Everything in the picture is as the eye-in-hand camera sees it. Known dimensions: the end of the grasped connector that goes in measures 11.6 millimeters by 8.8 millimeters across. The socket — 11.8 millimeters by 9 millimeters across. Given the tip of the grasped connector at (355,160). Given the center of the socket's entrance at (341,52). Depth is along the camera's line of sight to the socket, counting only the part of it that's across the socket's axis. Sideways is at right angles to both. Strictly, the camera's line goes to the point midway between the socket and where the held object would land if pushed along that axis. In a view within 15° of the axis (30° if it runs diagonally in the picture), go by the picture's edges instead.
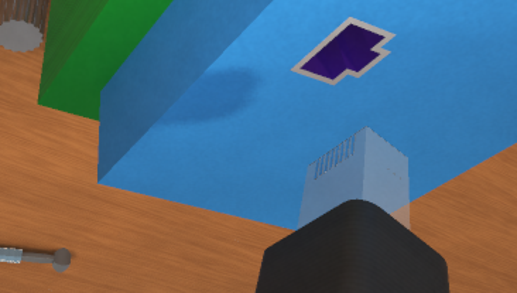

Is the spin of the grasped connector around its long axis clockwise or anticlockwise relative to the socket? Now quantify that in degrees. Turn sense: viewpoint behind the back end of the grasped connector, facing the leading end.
1 deg clockwise
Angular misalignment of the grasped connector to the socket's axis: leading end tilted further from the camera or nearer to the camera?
Further
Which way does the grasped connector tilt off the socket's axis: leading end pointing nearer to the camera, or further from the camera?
Further
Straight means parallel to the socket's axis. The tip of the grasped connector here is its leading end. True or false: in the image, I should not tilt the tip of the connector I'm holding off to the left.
False
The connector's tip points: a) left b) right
b
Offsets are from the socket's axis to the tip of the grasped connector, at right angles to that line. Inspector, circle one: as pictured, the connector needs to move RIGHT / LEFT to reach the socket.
Right
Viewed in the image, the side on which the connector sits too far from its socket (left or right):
Left
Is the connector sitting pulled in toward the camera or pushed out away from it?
Pushed out away from the camera, 2 mm.
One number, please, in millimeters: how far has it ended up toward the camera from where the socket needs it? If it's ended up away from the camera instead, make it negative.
-2 mm
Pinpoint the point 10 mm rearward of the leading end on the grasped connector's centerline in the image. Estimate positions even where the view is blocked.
(351,221)
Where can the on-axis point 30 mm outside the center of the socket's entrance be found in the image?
(420,264)
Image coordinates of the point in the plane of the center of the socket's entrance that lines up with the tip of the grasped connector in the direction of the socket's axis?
(324,67)
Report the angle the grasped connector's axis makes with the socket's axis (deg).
27
